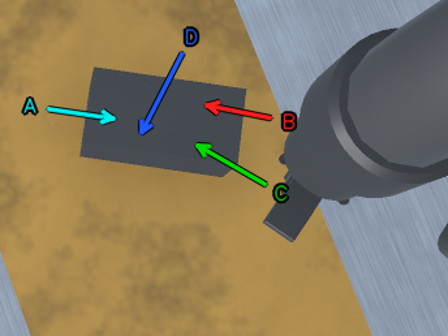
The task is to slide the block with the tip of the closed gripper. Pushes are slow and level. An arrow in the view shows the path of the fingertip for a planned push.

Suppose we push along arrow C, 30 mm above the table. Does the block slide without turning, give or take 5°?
Yes
